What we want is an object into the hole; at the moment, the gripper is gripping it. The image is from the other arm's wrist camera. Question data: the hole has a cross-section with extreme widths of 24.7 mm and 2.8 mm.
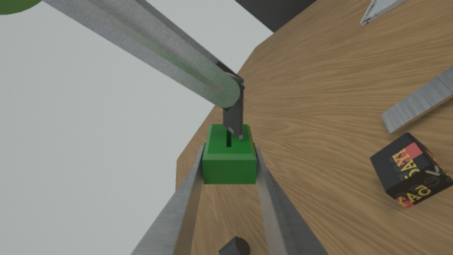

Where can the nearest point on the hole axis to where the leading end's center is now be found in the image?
[228, 134]

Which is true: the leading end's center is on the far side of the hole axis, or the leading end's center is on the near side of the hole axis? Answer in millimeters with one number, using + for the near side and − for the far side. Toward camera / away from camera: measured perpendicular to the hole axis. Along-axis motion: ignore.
-4

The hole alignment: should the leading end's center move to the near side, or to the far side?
near side

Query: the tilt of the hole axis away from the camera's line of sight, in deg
67 degrees

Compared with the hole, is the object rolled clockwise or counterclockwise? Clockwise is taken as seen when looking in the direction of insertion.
counterclockwise

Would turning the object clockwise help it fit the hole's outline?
Yes.

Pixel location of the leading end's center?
[232, 131]

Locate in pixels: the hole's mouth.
[228, 137]

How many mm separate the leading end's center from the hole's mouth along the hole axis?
2 mm

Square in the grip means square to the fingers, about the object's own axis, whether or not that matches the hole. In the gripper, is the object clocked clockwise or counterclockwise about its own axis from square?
counterclockwise

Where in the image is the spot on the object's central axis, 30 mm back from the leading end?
[232, 79]

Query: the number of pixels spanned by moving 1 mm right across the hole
1.8

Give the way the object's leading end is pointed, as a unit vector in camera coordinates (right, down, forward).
[0.00, 0.93, 0.36]

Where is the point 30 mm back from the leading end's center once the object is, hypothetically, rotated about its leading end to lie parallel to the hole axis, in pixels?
[232, 79]

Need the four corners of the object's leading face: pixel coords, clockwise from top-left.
[223, 125], [226, 124], [242, 139], [239, 139]

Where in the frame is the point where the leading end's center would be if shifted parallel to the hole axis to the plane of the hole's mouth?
[232, 134]

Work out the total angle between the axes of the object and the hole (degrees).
0 degrees

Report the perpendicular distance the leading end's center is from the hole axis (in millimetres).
5 mm
